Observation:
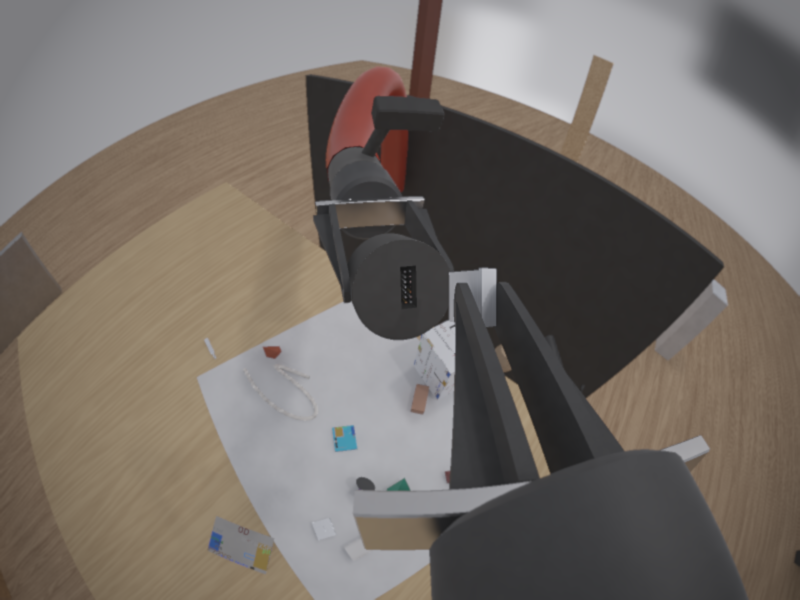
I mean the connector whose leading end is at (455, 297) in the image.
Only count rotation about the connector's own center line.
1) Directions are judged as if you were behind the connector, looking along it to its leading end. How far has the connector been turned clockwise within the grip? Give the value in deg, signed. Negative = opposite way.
0
